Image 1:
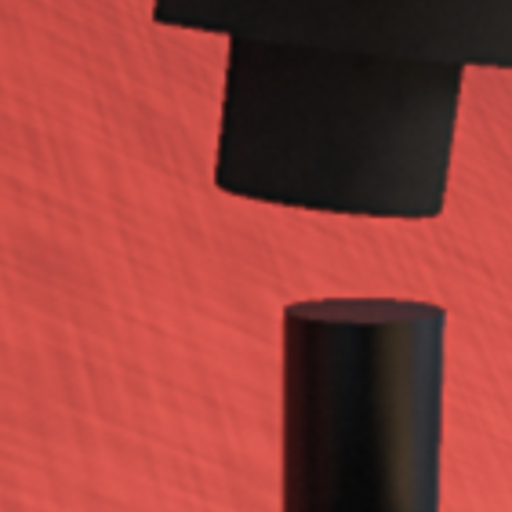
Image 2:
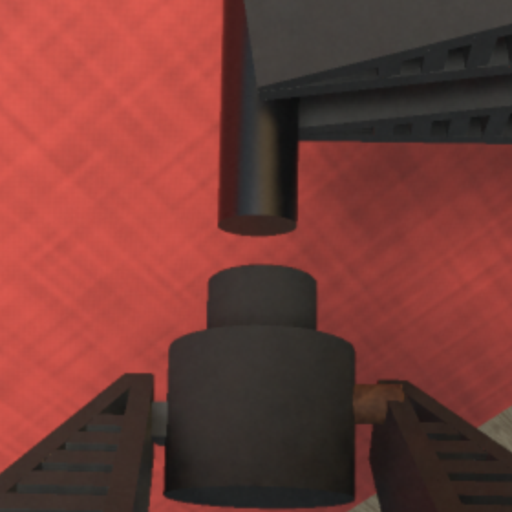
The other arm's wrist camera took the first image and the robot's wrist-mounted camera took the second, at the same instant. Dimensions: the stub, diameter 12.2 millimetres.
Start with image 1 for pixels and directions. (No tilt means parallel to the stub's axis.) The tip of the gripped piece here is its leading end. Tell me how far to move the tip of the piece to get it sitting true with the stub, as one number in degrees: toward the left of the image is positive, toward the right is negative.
-7°

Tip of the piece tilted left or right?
Left

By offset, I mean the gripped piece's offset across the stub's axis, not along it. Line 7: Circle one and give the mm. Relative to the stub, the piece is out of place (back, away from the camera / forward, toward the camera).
Forward, toward the camera, 0.9 mm

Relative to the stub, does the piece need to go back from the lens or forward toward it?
Back from the lens, 0.9 mm.
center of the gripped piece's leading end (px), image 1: (327, 200)
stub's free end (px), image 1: (364, 309)
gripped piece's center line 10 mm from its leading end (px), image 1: (345, 60)
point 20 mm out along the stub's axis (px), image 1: (369, 32)
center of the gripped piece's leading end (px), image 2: (262, 282)
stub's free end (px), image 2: (257, 226)
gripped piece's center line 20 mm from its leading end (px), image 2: (260, 409)
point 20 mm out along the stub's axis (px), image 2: (254, 355)
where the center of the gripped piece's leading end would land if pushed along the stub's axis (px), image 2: (263, 231)
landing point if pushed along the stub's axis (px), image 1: (326, 310)
